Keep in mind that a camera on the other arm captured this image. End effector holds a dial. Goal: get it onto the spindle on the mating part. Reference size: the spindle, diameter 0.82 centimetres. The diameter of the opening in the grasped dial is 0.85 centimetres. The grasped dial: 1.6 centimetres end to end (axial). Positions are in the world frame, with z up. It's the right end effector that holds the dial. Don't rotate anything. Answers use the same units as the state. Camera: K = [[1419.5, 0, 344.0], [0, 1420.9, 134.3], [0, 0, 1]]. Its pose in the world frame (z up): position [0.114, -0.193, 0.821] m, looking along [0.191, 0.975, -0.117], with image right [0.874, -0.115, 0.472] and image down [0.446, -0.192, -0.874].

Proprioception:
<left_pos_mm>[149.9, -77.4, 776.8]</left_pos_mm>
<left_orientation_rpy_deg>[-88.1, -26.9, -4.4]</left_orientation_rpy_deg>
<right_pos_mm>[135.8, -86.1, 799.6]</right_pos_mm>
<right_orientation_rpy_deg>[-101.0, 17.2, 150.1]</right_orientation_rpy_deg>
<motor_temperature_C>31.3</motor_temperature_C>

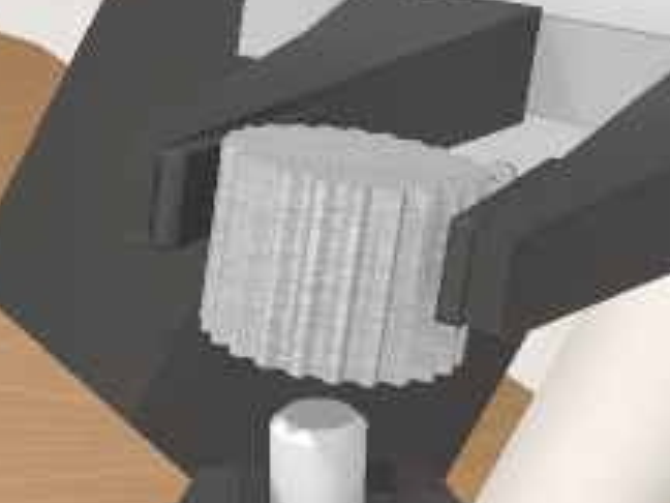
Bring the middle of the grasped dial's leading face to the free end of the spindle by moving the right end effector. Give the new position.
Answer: [137.6, -88.2, 793.4]
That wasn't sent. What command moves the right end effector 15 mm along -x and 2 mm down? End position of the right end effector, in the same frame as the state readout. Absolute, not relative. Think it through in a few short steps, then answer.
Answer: Now at [135.8, -86.1, 799.6]
Move by [-15.0, 0.0, -2.0]
x: 135.8 - 15.0 = 120.8
y: -86.1 + 0.0 = -86.1
z: 799.6 - 2.0 = 797.6
Answer: [120.8, -86.1, 797.6]
